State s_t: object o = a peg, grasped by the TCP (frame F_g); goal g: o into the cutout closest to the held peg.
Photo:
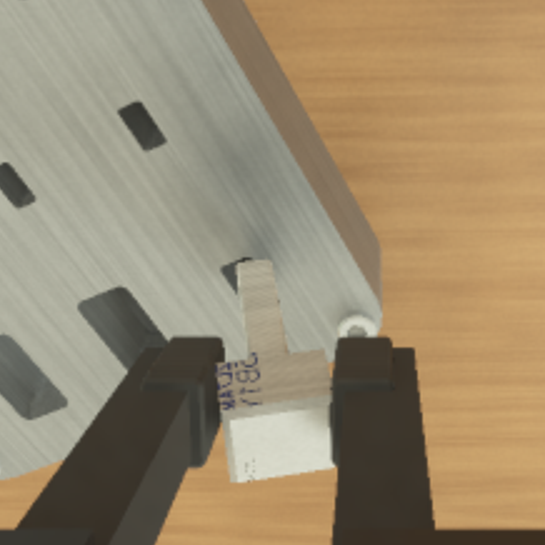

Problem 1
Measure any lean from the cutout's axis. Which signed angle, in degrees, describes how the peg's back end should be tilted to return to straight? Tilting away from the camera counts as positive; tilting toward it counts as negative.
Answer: -3°
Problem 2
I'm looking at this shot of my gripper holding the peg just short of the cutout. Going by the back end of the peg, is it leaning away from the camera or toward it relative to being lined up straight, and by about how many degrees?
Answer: Away from the camera, 3°
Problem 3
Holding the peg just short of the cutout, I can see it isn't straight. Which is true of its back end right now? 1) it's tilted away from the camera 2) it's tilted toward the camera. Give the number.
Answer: 1
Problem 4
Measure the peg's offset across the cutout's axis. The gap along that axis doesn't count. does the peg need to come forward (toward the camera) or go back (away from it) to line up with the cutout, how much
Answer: back, 3.6 mm
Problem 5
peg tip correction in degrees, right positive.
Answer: 12
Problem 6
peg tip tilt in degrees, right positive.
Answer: -12
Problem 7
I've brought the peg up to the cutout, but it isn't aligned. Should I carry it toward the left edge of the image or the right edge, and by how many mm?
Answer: The left edge, 0.8 mm
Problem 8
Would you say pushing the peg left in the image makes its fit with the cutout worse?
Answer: No
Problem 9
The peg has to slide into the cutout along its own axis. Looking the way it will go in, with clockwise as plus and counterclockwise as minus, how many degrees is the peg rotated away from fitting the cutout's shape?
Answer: +25°
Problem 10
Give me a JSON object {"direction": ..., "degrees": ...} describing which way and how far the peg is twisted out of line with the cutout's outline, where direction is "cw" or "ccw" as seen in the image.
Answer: {"direction": "cw", "degrees": 25}
